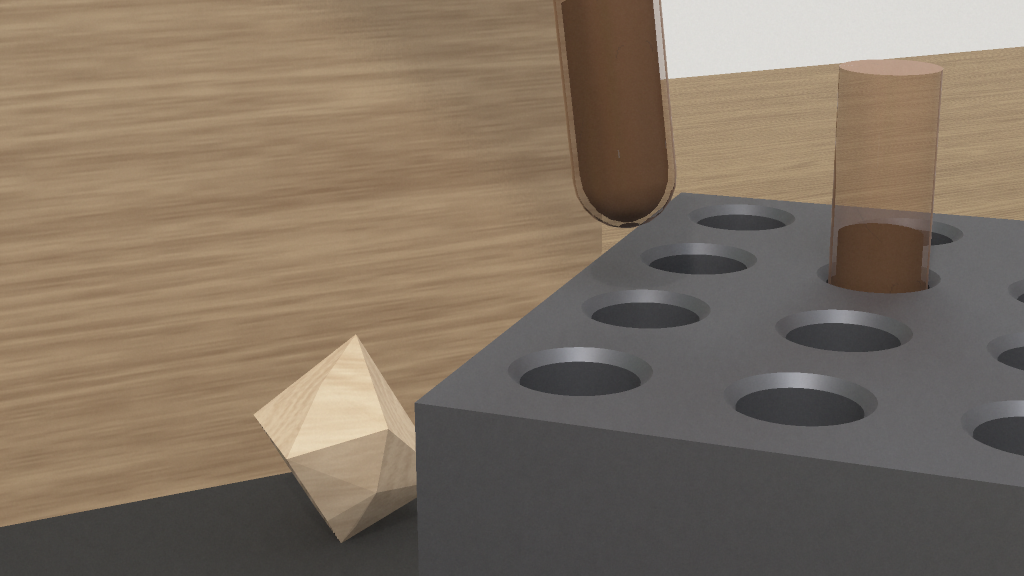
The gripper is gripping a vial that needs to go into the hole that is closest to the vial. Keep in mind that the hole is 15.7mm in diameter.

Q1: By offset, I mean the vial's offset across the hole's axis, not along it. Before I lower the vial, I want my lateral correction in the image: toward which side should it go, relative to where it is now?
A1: The right.
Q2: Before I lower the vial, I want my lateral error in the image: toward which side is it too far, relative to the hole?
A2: The left.
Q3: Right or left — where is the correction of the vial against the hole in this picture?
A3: Right
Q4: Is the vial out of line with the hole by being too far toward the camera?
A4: No
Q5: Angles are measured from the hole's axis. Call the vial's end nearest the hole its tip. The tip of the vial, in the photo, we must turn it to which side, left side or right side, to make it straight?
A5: left
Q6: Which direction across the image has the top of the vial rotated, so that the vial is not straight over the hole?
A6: Left
